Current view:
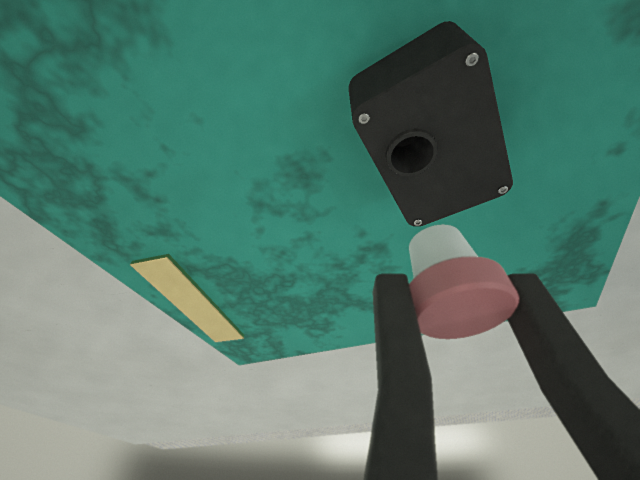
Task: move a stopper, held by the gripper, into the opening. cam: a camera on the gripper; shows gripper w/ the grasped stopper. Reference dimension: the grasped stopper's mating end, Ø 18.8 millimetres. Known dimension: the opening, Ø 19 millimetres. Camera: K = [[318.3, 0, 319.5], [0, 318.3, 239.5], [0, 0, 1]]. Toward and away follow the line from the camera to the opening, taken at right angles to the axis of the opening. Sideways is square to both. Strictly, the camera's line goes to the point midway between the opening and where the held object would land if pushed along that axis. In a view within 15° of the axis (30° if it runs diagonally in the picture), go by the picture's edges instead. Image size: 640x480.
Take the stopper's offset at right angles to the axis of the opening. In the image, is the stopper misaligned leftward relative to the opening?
Yes

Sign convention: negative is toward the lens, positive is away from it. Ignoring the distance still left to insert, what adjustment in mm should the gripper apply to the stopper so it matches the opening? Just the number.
7.7

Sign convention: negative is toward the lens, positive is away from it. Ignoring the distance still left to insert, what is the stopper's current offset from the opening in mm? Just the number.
-7.7

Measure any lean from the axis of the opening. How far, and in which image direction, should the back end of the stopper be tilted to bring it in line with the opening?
3° to the left

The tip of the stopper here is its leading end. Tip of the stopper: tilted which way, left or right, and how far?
3° to the left
